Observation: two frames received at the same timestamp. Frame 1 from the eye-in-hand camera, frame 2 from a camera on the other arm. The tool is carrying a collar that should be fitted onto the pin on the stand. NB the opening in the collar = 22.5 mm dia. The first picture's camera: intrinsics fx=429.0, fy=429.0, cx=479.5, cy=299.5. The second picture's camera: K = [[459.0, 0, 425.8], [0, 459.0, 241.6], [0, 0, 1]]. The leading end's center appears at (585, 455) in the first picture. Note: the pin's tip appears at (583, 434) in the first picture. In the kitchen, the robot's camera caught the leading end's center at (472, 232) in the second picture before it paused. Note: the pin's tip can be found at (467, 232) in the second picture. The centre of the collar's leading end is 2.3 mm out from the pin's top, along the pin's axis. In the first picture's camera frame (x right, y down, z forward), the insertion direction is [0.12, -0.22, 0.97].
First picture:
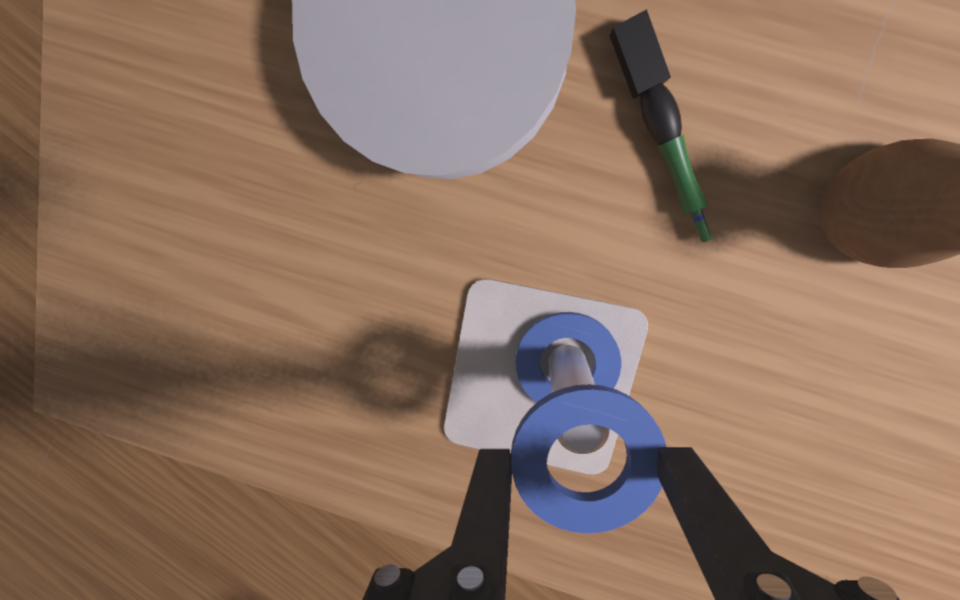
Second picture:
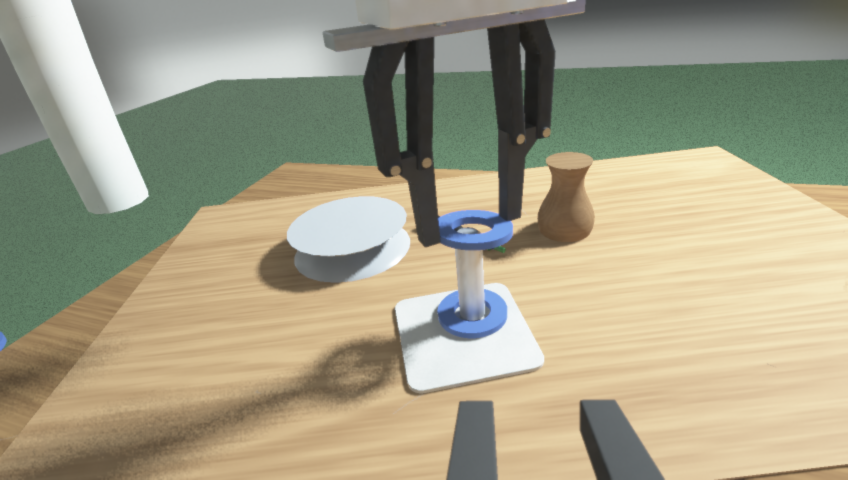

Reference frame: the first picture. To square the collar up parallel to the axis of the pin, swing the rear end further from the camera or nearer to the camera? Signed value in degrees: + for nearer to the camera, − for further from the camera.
-2
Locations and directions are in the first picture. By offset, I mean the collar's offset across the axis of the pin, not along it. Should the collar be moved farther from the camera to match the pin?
No
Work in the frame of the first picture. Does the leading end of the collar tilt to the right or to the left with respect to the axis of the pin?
Left
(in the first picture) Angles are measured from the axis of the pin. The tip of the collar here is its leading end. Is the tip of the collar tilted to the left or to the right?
The tip is tilted to the left.
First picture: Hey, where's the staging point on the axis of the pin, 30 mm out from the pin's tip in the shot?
(599, 507)
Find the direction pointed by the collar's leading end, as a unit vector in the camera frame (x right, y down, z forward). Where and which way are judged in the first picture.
[0.04, -0.16, 0.99]
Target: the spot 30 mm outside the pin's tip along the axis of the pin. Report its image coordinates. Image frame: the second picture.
(464, 181)
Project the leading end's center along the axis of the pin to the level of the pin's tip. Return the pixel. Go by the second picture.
(472, 236)
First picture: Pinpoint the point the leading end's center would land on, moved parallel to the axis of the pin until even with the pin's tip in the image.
(584, 450)
